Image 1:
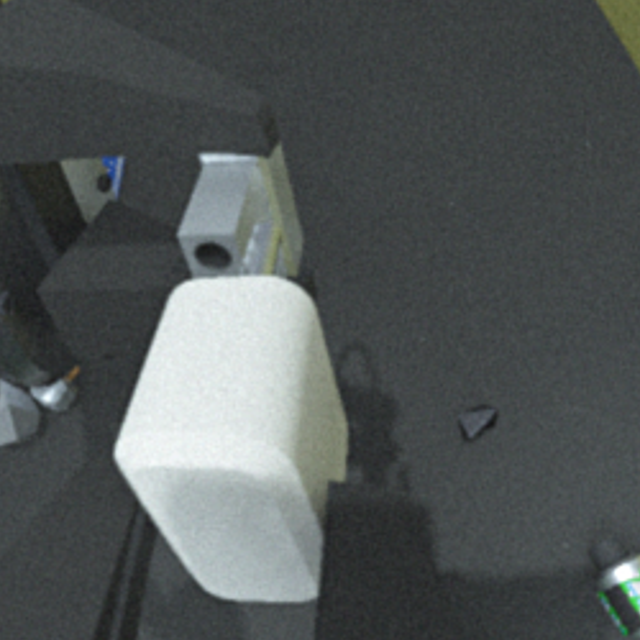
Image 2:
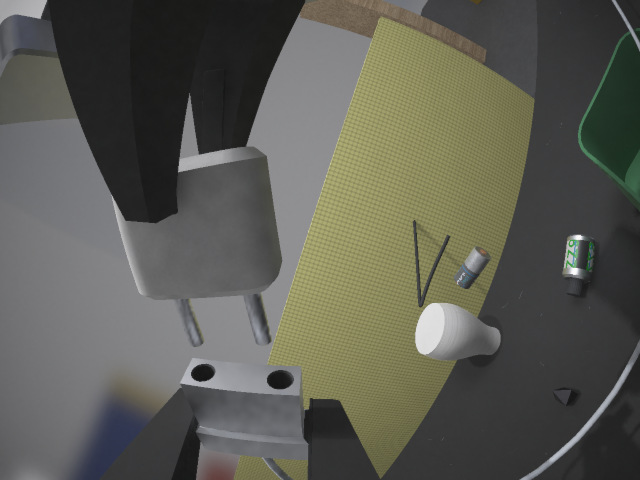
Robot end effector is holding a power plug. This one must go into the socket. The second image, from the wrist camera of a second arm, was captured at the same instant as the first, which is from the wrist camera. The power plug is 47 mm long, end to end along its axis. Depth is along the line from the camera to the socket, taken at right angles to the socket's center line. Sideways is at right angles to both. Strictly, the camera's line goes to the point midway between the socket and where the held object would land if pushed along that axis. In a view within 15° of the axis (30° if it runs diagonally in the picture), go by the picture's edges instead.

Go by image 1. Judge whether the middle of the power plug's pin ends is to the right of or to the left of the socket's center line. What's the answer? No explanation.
Right

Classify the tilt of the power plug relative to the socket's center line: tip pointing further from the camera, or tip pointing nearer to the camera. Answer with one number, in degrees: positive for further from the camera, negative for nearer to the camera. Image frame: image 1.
7

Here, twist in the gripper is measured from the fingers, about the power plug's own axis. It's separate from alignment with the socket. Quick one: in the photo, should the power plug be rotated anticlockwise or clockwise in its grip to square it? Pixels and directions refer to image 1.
It should be rotated clockwise in its grip.

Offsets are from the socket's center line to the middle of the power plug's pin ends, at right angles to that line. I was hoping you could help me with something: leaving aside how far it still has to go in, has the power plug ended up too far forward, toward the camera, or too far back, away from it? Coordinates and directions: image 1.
forward

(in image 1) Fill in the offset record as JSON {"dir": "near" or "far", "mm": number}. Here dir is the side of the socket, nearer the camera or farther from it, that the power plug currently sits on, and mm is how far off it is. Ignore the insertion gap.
{"dir": "near", "mm": 8.6}

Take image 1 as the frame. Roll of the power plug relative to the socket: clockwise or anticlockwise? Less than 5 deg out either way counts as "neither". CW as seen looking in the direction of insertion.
neither

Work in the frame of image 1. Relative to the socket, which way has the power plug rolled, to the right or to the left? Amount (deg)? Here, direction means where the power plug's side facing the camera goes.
1 deg left
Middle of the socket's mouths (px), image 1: [227, 297]
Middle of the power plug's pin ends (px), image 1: [281, 281]
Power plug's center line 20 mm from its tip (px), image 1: [262, 374]
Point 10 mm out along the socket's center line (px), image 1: [215, 344]
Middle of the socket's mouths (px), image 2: [240, 376]
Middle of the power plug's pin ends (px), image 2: [229, 343]
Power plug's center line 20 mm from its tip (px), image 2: [208, 274]
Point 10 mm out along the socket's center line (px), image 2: [232, 345]
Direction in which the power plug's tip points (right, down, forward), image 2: [0.11, 0.94, 0.31]
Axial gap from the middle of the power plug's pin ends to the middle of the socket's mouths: 1.4 mm
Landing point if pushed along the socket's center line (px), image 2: [230, 346]
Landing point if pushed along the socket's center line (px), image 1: [282, 274]

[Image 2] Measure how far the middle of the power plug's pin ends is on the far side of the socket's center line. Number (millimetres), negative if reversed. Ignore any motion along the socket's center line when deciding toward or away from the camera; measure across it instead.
11.5
